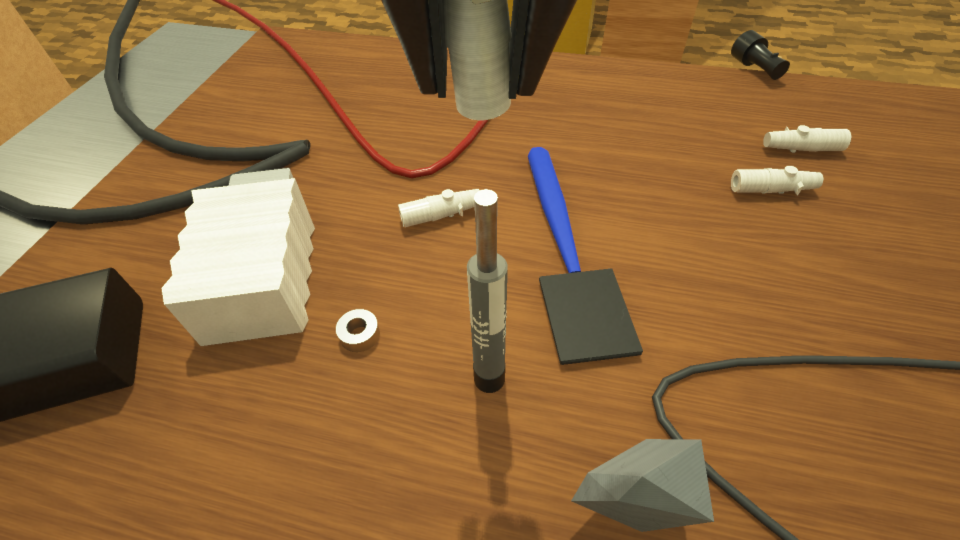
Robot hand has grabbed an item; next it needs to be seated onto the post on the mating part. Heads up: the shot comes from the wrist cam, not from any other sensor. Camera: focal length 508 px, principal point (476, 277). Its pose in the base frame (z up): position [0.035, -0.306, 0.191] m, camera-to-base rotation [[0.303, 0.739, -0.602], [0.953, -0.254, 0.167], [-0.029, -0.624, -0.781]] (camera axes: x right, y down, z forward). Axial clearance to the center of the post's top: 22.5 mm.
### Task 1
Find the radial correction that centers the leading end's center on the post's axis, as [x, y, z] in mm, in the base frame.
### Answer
[1.1, -0.3, 0.0]

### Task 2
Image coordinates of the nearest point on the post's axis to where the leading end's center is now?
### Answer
(483, 108)

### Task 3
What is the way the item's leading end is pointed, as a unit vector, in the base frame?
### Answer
[0.00, 0.06, -1.00]

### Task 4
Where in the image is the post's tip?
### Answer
(485, 197)

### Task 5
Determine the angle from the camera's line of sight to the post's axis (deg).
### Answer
48°

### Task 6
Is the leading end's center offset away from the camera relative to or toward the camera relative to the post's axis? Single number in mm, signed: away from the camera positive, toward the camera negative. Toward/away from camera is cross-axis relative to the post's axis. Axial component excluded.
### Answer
1

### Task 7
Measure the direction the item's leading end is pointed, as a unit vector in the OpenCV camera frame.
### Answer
[0.09, 0.60, 0.79]

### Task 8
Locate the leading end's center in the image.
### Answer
(483, 104)

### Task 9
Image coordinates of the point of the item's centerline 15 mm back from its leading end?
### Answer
(476, 26)

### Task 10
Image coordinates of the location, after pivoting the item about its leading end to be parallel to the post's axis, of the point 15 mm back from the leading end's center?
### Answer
(481, 24)

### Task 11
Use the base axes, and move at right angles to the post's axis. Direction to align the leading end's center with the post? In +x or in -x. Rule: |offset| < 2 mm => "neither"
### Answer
neither

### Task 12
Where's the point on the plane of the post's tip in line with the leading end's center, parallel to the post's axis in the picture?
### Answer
(485, 193)
